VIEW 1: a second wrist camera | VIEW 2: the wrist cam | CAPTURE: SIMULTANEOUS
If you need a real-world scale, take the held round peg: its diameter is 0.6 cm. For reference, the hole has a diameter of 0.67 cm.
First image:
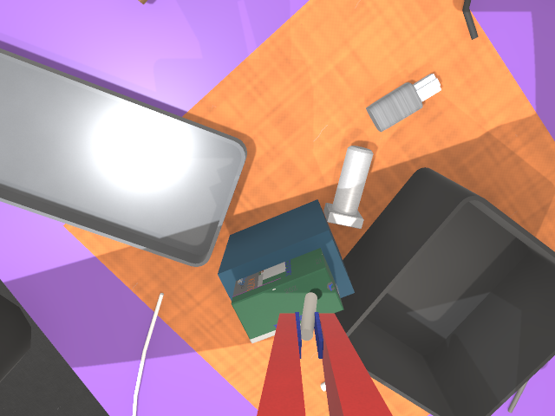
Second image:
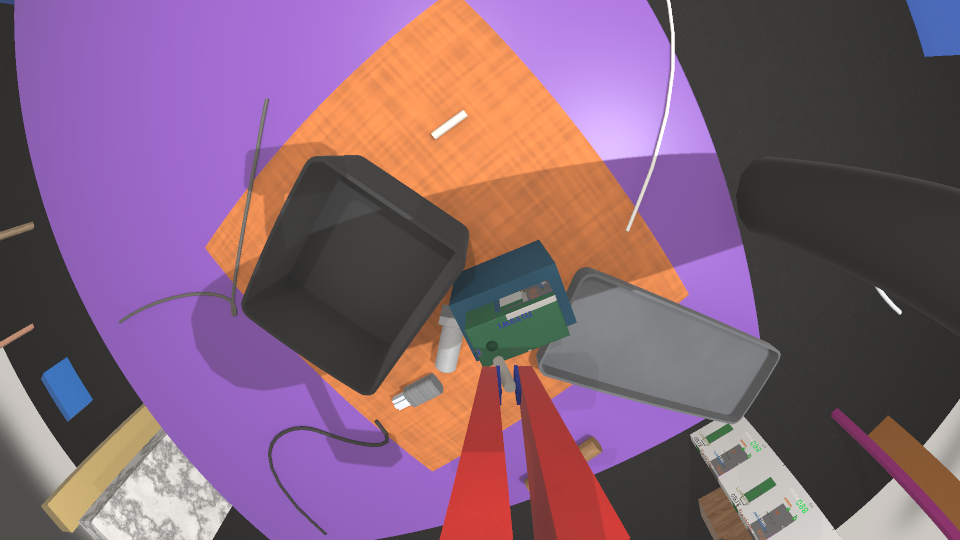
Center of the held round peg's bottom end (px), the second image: (498, 361)
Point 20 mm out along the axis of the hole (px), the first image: (319, 315)
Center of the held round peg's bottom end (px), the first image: (311, 297)
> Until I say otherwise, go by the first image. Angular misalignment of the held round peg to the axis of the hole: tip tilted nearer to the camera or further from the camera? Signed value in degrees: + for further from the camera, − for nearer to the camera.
-2
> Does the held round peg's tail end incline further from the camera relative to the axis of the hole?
Yes
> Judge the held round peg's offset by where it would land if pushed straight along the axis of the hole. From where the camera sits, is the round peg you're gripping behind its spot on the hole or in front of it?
In front
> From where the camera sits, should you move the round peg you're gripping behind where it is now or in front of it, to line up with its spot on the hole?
Behind
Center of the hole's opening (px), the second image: (492, 346)
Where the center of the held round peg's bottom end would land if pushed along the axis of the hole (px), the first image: (309, 287)
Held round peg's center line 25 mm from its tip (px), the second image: (508, 383)
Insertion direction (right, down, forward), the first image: [0.00, -0.29, 0.96]
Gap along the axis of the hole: 10 mm
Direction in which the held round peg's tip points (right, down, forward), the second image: [-0.15, -0.22, 0.96]
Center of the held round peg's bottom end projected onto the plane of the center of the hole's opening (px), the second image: (497, 351)
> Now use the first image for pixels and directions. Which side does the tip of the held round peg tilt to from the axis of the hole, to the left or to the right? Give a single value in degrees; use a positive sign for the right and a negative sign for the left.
9
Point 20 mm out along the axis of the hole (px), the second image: (493, 364)
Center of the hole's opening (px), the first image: (315, 294)
